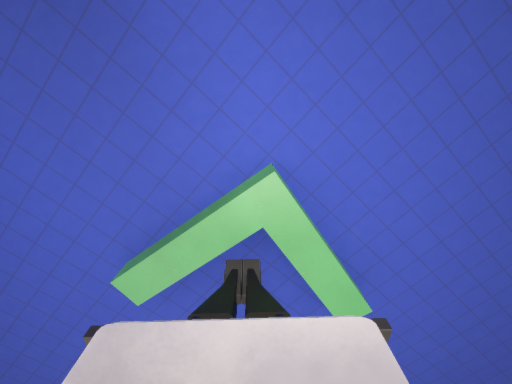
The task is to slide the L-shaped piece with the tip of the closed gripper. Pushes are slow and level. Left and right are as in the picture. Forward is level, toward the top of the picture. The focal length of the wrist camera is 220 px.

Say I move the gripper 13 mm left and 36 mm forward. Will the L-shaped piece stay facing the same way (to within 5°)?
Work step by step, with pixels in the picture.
The push goes from (243, 263) to (219, 211).
In the picture, it goes mostly up.
The center of mass is at (254, 249). Projected to the push's height, it's at (254, 254).
The push's line passes left of the center of mass.
Pushing up, left of the center of mass, turns it clockwise.
Answer: No
